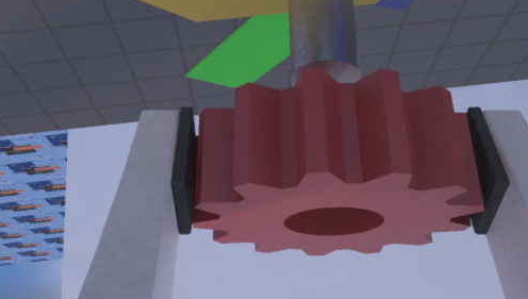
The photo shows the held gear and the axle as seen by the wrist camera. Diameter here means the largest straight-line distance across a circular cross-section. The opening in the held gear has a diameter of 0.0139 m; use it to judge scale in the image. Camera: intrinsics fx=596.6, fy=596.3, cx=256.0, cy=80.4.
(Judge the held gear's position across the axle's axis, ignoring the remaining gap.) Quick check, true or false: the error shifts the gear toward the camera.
False
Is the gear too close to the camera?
No.
